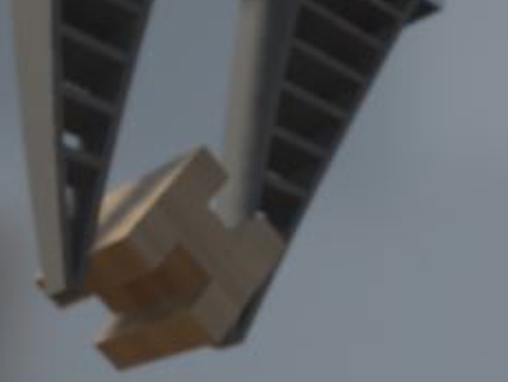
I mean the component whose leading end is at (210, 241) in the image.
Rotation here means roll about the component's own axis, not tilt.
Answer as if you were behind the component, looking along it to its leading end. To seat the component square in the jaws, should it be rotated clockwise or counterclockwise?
clockwise
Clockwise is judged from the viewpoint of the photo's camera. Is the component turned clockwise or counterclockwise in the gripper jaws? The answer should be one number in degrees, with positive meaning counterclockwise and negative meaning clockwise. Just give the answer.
-30
